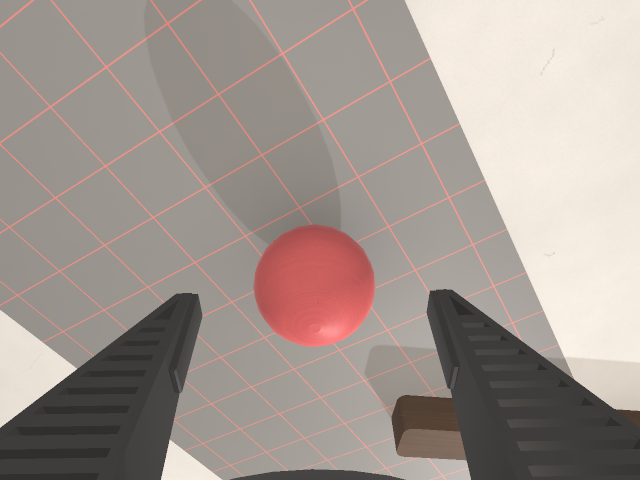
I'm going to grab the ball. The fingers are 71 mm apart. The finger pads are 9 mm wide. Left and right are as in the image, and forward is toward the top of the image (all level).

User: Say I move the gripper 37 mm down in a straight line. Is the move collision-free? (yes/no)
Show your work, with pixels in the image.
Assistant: Path of the gripper's tip: [314, 302] to [314, 236]
Height above the table: 65 mm to 28 mm
Nothing is in the way.
Answer: yes
